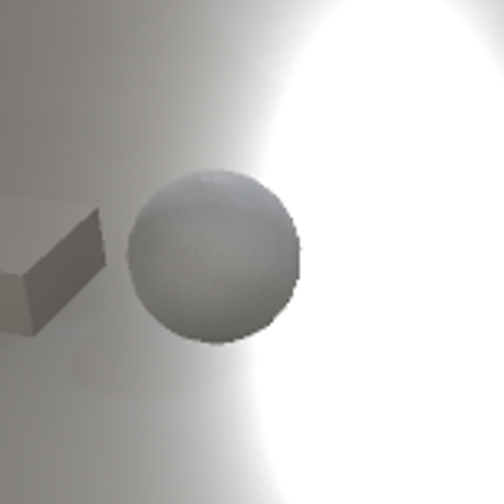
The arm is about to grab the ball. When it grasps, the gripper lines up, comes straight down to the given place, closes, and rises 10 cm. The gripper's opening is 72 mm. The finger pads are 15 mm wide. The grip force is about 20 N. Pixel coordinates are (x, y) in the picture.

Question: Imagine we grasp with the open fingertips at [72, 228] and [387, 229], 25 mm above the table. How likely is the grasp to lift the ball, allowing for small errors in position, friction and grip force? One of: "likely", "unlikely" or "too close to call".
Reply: too close to call
